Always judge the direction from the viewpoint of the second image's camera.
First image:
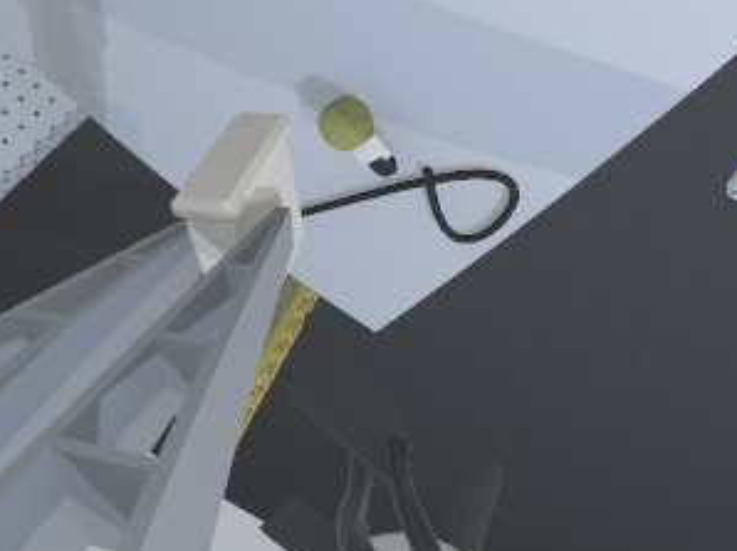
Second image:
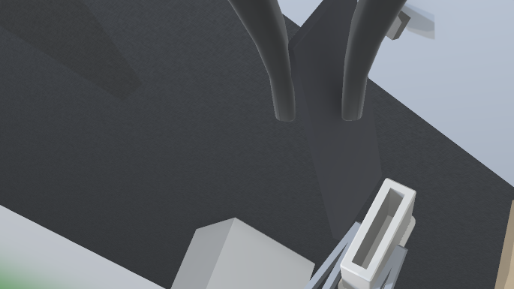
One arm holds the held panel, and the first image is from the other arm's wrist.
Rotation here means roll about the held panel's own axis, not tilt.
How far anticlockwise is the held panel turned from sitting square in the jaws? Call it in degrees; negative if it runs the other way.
-31
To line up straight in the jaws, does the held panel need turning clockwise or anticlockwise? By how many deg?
31° anticlockwise
